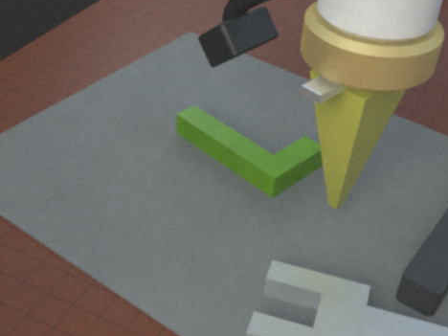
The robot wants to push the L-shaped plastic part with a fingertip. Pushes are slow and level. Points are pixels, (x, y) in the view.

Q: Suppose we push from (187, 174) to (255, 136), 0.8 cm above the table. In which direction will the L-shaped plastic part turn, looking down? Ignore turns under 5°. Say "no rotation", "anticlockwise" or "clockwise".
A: clockwise
